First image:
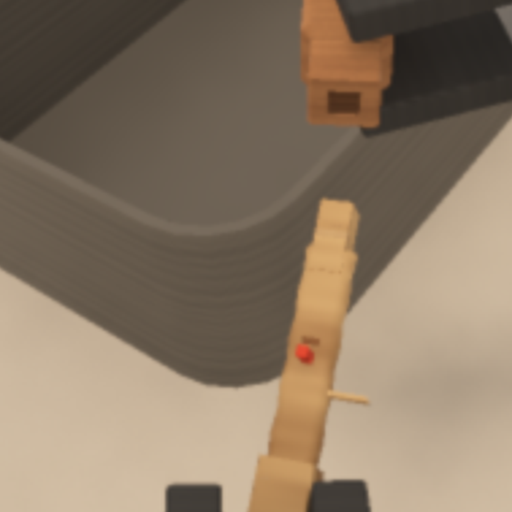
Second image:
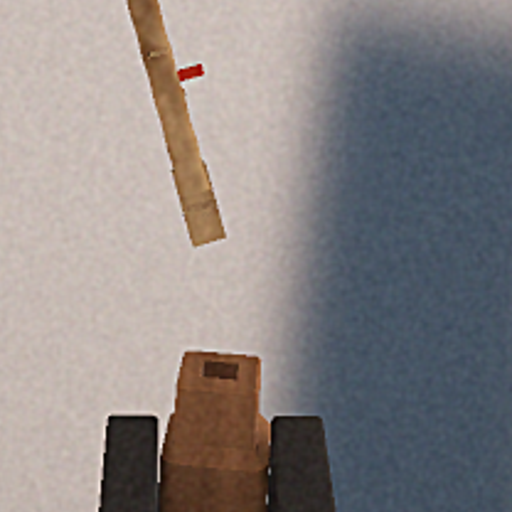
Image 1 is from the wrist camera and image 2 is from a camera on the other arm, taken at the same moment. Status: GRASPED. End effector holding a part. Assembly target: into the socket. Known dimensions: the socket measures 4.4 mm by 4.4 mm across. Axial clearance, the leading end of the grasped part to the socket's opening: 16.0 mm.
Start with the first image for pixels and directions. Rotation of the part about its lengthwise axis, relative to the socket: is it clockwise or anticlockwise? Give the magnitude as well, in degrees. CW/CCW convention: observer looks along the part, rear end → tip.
Anticlockwise, 11°

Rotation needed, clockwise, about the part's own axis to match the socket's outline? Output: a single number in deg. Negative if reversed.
11

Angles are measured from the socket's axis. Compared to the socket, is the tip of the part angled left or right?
Right.

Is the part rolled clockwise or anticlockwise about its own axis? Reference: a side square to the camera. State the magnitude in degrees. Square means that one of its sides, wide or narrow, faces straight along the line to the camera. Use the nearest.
Hard to tell from this view: probably between 8° anticlockwise and 39° anticlockwise. I'd look again from closer, or from another side.

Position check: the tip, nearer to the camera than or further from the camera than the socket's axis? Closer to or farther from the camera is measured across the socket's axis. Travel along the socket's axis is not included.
Further

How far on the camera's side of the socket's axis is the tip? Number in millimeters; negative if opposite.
-2.0

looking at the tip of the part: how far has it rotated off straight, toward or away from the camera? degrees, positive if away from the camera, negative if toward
-19°

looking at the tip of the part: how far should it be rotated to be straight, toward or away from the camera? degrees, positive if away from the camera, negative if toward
+19°

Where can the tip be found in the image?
(340, 206)

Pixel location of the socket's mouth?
(343, 103)

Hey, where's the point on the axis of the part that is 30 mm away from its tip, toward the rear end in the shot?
(294, 450)

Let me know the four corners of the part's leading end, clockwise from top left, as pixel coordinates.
(321, 199), (353, 202), (359, 214), (328, 210)

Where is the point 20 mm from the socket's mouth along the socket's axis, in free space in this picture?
(337, 222)

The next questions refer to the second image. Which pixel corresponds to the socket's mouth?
(219, 369)

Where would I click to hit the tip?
(208, 240)

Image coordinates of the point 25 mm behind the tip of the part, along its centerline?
(152, 38)

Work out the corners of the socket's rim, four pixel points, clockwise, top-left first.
(203, 359), (239, 362), (236, 379), (200, 376)

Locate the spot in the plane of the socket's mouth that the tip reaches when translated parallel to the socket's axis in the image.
(203, 369)

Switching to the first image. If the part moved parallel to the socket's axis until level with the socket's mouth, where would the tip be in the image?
(345, 113)
